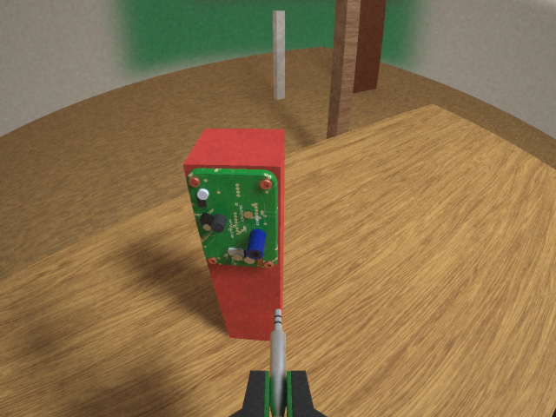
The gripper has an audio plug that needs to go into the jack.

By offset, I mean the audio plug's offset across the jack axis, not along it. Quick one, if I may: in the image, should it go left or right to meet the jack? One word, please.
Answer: left
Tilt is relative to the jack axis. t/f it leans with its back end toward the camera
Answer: true
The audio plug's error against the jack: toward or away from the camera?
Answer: Away
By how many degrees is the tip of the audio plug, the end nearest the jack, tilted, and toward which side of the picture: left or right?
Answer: 3° to the left
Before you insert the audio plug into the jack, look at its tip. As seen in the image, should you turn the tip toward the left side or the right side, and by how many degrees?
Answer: The right side, 3 degrees
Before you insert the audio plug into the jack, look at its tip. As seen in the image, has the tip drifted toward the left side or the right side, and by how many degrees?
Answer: The left side, 3 degrees
